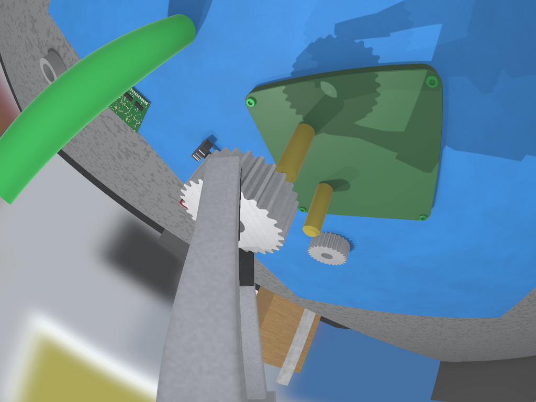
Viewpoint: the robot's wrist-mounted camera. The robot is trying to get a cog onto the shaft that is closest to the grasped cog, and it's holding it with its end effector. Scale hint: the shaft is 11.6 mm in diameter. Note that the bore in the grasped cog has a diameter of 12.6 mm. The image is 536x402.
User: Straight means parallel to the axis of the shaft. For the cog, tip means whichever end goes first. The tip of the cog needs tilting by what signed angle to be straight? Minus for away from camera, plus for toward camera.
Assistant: +3°
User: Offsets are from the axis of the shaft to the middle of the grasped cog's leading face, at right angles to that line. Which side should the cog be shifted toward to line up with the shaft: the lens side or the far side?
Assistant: the far side
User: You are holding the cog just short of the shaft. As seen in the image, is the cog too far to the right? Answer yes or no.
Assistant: No
